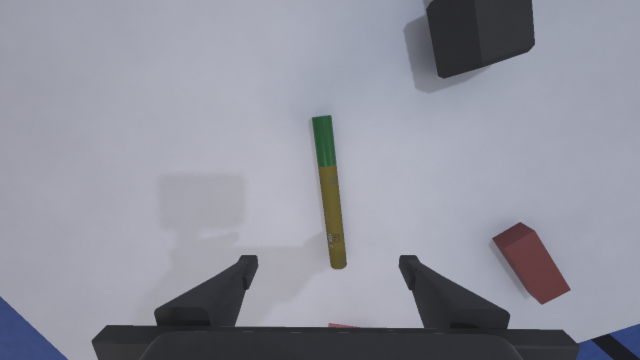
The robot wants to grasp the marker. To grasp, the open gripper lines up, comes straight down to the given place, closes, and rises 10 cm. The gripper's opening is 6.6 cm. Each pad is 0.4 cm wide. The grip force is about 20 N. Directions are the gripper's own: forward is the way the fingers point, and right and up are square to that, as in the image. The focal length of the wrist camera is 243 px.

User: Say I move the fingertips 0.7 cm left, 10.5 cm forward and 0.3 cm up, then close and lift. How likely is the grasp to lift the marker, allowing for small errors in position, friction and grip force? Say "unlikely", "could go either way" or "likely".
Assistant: likely

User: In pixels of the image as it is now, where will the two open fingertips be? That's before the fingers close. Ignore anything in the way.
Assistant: [282, 185] and [357, 184]

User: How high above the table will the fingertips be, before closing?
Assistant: 0.7 cm

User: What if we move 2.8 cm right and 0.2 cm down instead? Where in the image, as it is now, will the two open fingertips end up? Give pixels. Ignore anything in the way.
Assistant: [317, 265] and [458, 265]

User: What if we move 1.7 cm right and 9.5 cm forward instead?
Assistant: [308, 192] and [387, 192]

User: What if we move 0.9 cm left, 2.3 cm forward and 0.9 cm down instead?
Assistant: [254, 250] and [369, 250]

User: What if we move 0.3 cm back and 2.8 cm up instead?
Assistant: [250, 210] and [406, 209]

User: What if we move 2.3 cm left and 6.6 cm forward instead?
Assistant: [251, 206] and [340, 205]

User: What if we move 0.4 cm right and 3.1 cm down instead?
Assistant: [270, 313] and [401, 314]
